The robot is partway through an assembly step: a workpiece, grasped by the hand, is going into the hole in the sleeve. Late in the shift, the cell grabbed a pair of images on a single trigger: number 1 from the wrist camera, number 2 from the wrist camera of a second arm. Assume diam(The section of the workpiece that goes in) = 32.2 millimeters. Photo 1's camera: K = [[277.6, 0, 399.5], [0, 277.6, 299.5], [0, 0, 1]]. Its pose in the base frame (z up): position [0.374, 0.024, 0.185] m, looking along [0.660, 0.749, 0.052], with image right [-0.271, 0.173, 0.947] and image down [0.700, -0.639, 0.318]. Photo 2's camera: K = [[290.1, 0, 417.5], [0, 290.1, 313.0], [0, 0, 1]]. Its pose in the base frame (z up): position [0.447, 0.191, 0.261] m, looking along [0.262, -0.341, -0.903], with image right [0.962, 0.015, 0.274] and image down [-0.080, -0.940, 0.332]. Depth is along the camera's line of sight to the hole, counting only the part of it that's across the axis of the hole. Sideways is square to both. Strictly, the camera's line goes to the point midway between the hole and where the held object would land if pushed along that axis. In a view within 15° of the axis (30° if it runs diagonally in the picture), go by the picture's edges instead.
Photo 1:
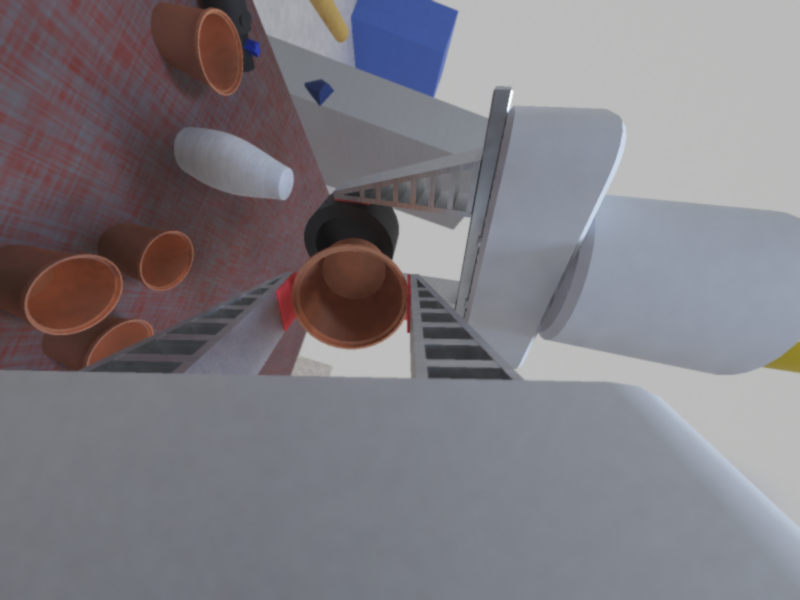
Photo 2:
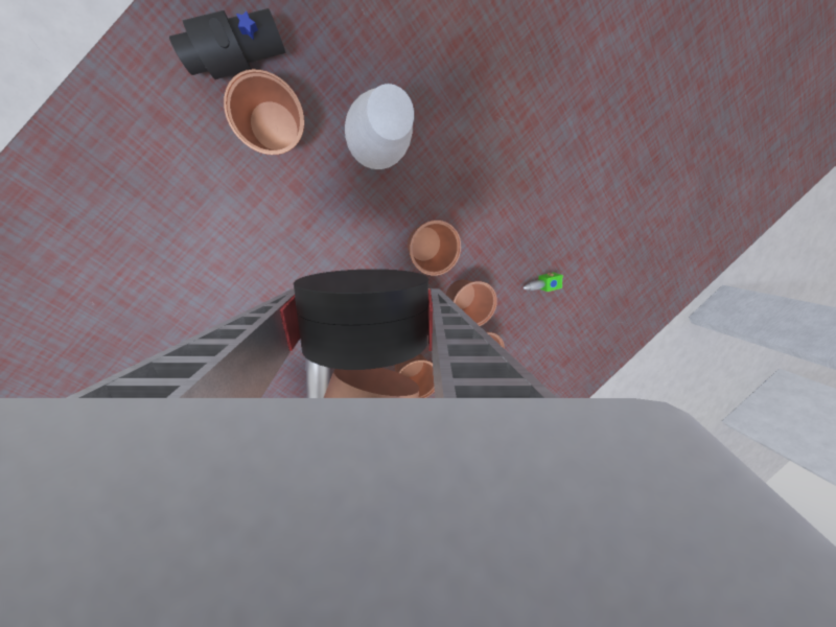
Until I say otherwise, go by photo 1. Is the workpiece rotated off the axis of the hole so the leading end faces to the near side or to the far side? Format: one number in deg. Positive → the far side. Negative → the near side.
18.7
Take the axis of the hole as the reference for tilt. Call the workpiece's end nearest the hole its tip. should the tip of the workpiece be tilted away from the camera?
no
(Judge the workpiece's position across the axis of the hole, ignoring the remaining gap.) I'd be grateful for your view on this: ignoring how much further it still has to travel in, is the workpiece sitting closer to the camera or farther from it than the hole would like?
farther
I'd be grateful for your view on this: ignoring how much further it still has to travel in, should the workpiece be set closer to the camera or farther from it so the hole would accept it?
closer
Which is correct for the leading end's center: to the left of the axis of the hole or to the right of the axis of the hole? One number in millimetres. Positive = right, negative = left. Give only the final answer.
7.1
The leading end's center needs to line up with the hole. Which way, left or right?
left
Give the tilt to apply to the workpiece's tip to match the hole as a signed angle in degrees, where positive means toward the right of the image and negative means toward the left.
+5.6°
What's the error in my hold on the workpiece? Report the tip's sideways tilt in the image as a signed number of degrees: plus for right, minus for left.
-5.6°
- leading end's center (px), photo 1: (354, 270)
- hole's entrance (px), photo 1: (348, 248)
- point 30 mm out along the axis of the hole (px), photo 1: (330, 284)
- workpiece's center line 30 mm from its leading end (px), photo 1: (352, 298)
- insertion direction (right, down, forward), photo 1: [0.12, -0.66, 0.75]
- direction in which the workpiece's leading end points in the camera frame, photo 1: [-0.12, -0.45, 0.88]
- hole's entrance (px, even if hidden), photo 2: (366, 340)
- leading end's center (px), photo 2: (377, 378)
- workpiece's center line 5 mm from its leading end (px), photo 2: (374, 391)
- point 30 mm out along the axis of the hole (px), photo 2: (370, 408)
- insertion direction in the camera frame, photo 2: [0.00, -0.96, -0.29]
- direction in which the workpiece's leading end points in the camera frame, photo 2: [0.24, -0.97, -0.05]
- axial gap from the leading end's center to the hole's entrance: 12.7 mm
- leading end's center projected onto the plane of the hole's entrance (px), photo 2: (376, 347)
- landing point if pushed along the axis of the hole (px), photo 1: (360, 256)
